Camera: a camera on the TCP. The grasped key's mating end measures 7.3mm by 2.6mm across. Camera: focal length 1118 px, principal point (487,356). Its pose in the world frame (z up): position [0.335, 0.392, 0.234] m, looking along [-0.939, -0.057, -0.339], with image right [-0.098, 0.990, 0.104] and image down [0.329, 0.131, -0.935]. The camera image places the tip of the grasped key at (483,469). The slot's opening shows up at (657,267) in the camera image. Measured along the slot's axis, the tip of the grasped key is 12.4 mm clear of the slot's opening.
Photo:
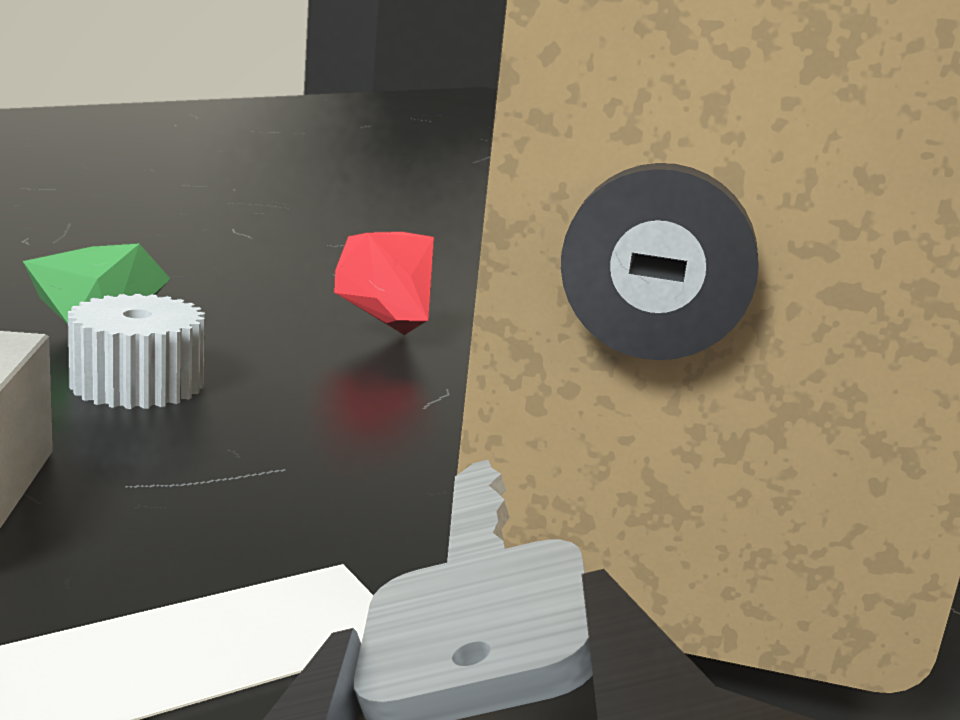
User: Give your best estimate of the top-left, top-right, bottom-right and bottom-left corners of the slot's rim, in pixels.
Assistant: (631,252), (687,260), (683,282), (628,273)

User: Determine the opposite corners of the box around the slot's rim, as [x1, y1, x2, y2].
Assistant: [628, 252, 687, 282]

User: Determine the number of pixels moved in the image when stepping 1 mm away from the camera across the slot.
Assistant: 7.0

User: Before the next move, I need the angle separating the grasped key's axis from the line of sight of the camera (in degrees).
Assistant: 25°

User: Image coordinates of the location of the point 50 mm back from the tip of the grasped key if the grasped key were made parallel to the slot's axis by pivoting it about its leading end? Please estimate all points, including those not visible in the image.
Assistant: (380,674)

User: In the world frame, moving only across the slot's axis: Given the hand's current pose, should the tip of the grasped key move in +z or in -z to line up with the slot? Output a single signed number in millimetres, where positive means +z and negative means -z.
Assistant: 29.7

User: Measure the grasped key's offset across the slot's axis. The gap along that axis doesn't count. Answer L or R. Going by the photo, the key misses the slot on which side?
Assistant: L

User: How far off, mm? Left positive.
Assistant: 12.0 mm

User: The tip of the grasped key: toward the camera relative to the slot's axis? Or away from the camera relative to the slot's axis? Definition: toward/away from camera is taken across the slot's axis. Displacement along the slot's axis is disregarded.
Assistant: away

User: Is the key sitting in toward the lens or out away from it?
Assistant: out

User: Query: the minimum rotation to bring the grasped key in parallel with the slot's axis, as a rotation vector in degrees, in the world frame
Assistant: [0, 1, -11]

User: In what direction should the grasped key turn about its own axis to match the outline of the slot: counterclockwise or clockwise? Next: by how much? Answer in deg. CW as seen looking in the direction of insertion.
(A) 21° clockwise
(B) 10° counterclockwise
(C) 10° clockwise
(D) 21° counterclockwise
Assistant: A

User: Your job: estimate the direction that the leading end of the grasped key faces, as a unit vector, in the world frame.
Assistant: [-1.00, -0.09, -0.01]
